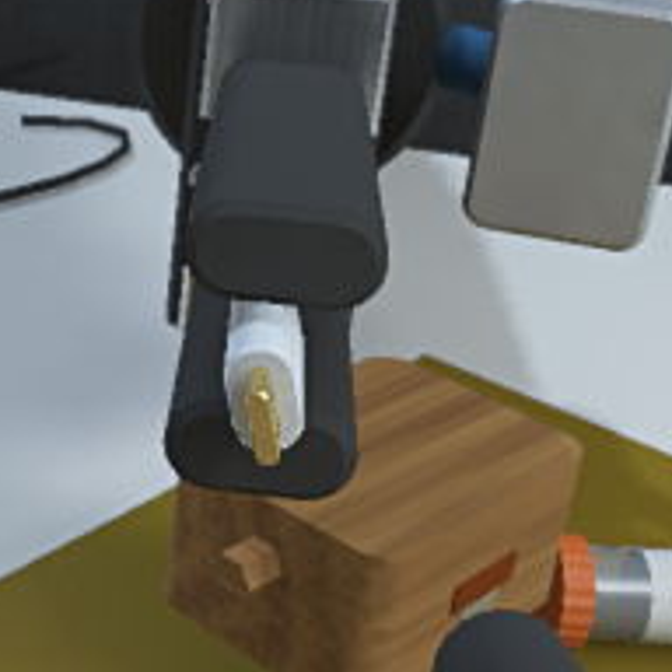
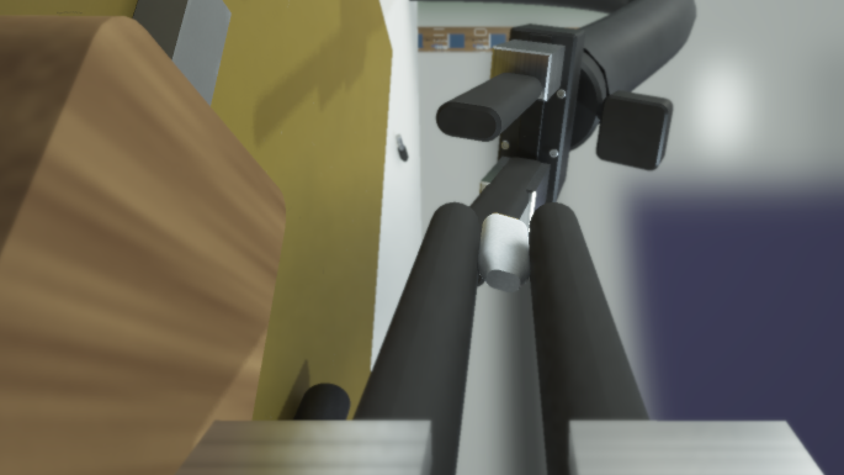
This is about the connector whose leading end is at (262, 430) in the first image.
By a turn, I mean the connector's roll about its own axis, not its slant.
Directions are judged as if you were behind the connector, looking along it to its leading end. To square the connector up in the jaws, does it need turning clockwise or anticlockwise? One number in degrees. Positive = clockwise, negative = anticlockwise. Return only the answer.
-16.8

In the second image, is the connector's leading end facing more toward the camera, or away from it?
Away

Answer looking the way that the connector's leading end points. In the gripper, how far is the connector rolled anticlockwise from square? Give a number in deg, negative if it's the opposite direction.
-16.8

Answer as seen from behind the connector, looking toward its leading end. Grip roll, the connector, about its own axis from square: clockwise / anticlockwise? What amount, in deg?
Clockwise, 16.8°
